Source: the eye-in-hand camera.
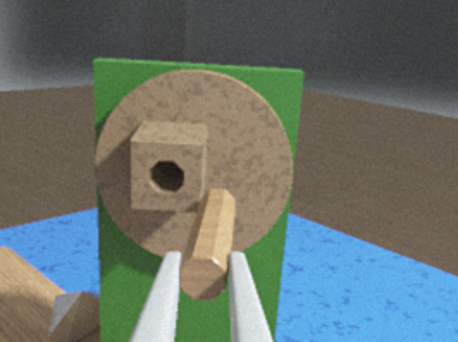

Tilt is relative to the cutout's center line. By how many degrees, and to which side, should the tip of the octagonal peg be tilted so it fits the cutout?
3° to the left
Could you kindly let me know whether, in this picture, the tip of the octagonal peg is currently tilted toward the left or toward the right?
The tip is tilted toward the right.
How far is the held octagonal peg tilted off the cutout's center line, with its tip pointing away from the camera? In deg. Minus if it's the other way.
3
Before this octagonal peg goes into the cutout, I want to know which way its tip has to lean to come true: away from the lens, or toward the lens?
Toward the lens
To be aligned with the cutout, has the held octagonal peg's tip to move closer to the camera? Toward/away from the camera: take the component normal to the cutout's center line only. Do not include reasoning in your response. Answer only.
Yes
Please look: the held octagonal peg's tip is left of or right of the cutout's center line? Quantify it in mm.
19.9 mm right
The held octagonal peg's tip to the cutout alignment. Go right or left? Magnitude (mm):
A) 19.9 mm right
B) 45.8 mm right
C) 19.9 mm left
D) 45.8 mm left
C
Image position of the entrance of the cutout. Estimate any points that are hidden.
(166, 177)
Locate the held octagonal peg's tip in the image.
(218, 205)
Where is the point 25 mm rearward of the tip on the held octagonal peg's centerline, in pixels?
(213, 227)
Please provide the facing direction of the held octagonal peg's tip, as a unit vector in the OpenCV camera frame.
[0.06, -0.34, 0.94]
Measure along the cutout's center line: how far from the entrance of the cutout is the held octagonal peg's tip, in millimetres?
3.5 mm
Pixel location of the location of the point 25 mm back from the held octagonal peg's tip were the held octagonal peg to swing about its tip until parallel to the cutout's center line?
(216, 231)
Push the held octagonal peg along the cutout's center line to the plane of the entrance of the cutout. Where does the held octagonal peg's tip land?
(218, 201)
